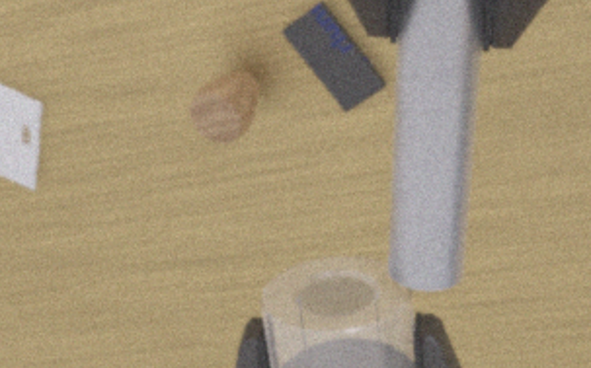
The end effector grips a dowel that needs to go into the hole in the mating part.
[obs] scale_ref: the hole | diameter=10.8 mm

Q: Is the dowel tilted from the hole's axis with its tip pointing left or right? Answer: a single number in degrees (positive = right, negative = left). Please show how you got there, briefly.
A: Tip at (425, 271)
30 mm back along its center line: (439, 58)
If it were straight, that would be at (413, 57)
The difference has a component of 25.5 px right
At about 8.16 px/mm, that's 25.5 / 8.16 = 3.1 mm
Its tail end leans asin(3.1 / 30) = 6° that way, so its tip points left
Final answer: -6
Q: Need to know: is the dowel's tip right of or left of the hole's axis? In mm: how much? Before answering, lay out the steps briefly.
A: Tip at (425, 271), hole at (336, 291)
Gap along the axis ≈ 3.2 mm
Pushed straight in, it lands at (427, 291)
Its miss has a component of 90.3 px right
Scale that way ≈ 7.23 px/mm
Offset = 90.3 / 7.23 = 12.5 mm
Final answer: right, 12.5 mm
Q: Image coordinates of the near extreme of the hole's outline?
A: (337, 311)
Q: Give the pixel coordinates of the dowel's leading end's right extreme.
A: (463, 272)
